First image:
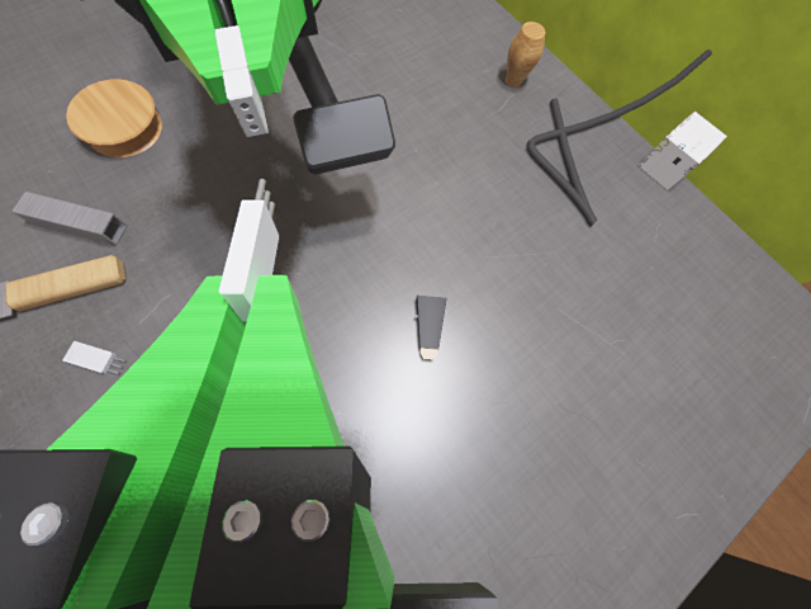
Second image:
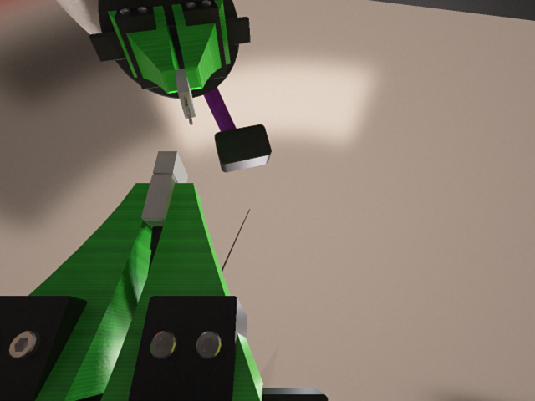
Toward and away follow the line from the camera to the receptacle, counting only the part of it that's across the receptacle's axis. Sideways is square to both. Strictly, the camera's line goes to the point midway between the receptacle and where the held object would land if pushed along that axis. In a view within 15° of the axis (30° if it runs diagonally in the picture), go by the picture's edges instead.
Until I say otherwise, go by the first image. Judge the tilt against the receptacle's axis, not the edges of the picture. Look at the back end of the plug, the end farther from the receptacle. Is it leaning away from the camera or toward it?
Toward it
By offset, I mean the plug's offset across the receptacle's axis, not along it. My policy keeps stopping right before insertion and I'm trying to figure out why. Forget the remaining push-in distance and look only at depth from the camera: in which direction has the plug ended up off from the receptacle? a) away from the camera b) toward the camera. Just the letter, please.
b
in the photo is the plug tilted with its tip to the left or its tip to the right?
right
